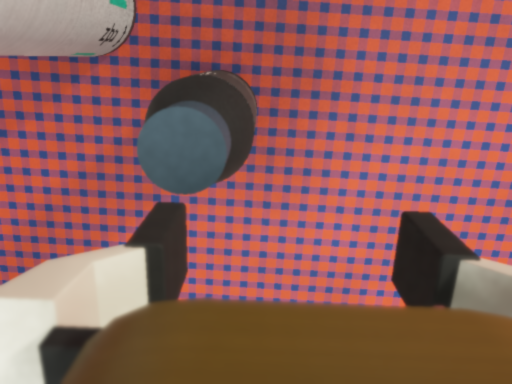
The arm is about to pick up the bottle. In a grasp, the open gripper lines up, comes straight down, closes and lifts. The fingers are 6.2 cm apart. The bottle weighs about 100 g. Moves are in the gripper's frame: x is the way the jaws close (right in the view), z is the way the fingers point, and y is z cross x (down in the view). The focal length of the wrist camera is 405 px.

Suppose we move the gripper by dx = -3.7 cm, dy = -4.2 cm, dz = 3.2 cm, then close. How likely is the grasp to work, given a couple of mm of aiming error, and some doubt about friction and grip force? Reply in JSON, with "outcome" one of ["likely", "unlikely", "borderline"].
{"outcome": "borderline"}

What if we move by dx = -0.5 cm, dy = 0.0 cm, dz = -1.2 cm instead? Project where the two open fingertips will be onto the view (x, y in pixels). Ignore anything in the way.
[158, 258] and [389, 266]

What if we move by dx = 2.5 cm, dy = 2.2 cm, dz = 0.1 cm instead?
[267, 305] and [464, 313]

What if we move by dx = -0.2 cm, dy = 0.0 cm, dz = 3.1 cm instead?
[196, 204] and [363, 210]

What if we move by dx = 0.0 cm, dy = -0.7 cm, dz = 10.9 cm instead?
[223, 142] and [336, 146]

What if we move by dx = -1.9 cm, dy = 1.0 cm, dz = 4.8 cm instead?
[163, 210] and [311, 215]

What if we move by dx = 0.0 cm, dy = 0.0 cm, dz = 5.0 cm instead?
[209, 188] and [358, 193]

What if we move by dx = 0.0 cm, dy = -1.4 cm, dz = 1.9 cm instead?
[196, 178] and [383, 185]
